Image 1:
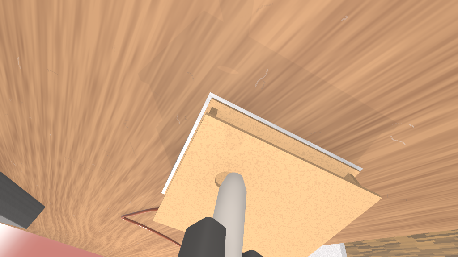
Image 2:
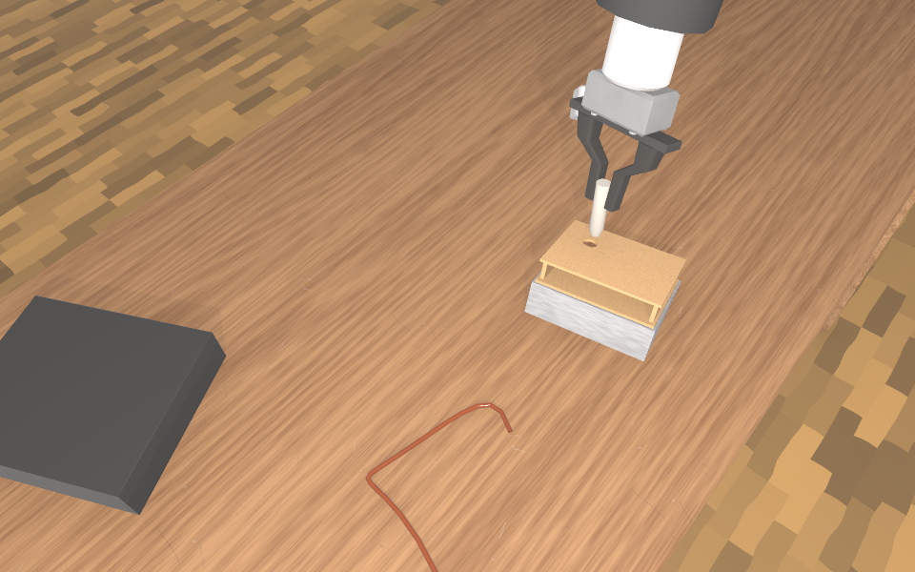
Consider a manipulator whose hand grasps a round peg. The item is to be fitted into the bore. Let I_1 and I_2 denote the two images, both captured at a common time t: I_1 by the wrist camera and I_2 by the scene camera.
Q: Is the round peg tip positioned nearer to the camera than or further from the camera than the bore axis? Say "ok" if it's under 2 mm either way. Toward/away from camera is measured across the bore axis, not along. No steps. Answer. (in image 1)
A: nearer
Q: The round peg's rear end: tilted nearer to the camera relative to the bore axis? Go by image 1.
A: no
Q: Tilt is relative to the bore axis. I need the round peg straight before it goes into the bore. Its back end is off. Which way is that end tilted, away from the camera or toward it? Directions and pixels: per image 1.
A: Away from the camera.
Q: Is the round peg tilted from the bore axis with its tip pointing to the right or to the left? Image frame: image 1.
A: right
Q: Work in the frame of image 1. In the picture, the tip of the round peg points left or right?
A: right
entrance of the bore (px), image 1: [226, 180]
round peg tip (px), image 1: [234, 178]
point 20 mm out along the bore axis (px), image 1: [224, 219]
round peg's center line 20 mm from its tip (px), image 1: [228, 223]
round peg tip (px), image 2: [595, 234]
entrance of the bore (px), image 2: [590, 243]
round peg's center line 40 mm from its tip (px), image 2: [602, 189]
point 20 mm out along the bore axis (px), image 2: [596, 220]
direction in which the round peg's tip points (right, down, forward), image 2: [-0.01, 0.76, 0.65]
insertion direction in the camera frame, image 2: [-0.11, 0.80, 0.58]
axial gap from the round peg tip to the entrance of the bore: 4.9 mm
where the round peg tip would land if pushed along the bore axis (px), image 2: [593, 239]
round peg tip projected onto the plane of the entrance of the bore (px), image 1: [234, 171]
